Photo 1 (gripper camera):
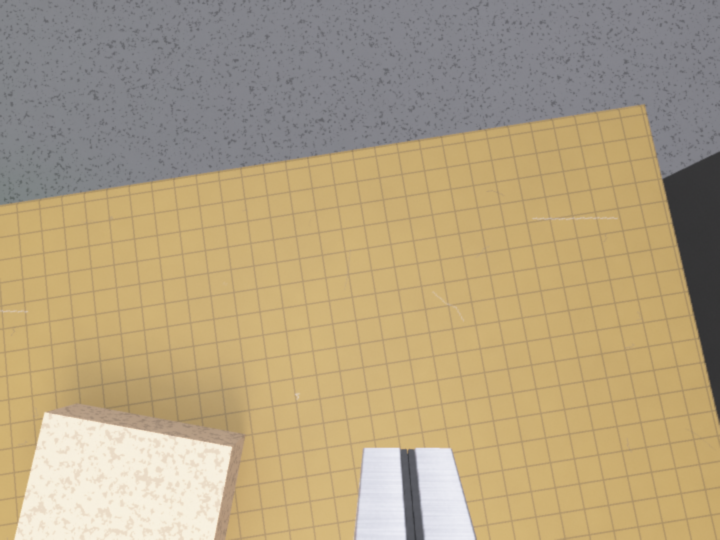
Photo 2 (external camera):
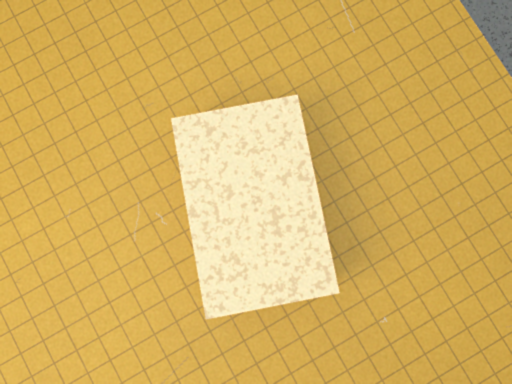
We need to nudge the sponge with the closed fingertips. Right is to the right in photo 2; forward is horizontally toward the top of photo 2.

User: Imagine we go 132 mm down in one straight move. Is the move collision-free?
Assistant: Yes.
